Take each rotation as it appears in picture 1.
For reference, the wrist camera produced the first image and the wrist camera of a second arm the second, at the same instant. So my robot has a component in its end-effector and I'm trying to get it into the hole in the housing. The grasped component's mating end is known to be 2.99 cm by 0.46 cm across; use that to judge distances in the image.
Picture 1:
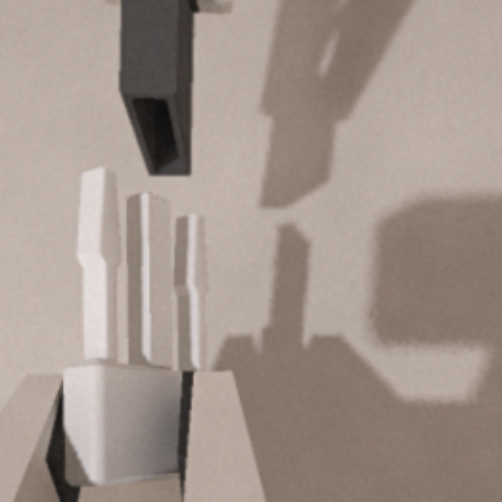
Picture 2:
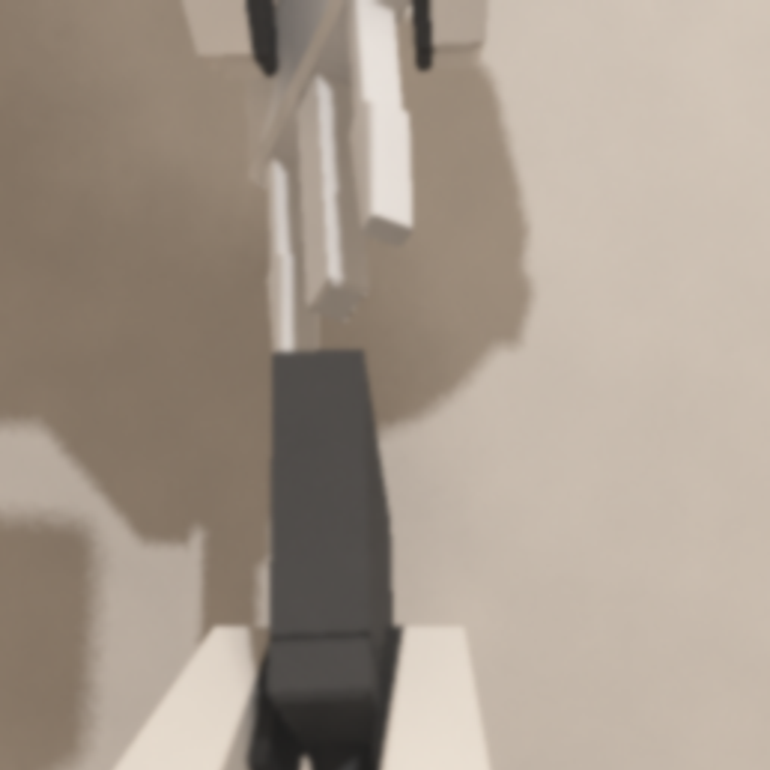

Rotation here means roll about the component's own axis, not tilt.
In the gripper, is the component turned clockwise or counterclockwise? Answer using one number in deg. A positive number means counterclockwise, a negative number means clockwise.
31
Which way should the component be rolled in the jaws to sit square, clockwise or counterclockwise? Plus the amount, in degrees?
clockwise, 31°
